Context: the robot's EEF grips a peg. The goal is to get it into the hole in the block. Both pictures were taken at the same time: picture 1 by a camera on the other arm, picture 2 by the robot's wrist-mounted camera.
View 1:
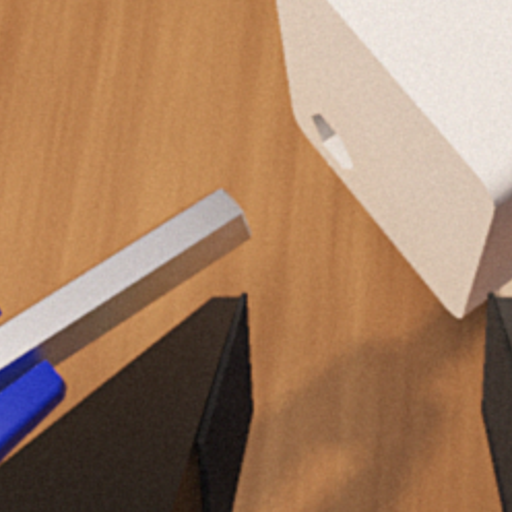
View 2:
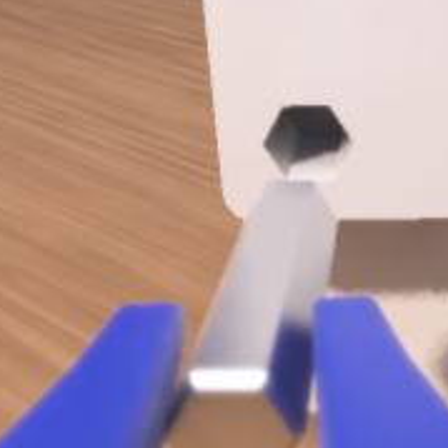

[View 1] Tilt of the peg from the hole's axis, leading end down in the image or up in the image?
Down
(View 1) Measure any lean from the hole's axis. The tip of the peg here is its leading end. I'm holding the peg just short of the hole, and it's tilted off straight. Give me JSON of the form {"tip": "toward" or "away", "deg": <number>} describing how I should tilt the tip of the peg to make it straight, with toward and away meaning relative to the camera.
{"tip": "toward", "deg": 8.7}
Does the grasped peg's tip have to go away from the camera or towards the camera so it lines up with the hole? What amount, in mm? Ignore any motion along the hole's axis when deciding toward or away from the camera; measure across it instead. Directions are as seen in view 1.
2 mm towards
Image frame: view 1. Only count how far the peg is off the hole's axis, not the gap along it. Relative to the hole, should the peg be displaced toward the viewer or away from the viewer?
Toward the viewer
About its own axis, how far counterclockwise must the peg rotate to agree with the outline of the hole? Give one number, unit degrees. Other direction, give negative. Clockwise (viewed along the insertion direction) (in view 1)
1.2
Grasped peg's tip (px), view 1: (234, 212)
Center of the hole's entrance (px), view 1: (332, 141)
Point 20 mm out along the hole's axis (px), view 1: (246, 200)
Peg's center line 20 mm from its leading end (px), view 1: (145, 268)
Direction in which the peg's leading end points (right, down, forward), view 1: [0.77, -0.56, 0.31]
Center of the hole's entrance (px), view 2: (308, 143)
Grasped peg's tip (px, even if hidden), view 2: (291, 218)
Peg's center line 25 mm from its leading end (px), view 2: (274, 278)
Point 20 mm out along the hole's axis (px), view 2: (294, 197)
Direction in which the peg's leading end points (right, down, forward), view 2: [0.07, -0.35, 0.94]
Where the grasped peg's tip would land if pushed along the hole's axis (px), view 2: (307, 154)
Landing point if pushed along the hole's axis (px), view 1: (332, 145)
